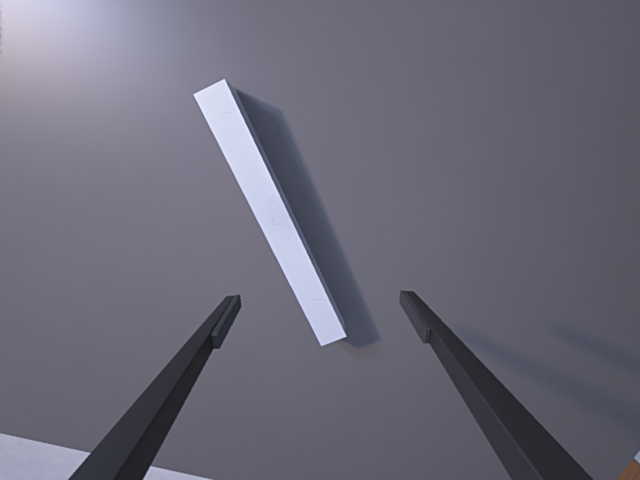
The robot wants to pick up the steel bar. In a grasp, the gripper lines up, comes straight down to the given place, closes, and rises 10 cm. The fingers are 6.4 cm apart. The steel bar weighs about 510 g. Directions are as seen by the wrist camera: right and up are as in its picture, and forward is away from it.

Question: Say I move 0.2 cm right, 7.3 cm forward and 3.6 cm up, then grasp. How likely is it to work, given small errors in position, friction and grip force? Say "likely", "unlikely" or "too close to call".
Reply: unlikely

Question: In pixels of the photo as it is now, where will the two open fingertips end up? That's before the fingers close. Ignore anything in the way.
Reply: (274, 223) and (370, 220)

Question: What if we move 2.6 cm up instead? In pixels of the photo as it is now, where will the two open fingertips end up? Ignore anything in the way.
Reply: (241, 237) and (399, 233)

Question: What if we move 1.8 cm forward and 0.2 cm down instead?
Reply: (252, 296) and (388, 292)

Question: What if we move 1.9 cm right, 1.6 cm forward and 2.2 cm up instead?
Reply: (291, 245) and (430, 242)

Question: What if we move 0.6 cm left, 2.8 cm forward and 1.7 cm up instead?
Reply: (245, 254) and (371, 251)

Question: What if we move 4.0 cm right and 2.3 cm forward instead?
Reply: (336, 290) and (467, 286)

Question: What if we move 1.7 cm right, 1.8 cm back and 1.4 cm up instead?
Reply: (277, 270) and (466, 265)
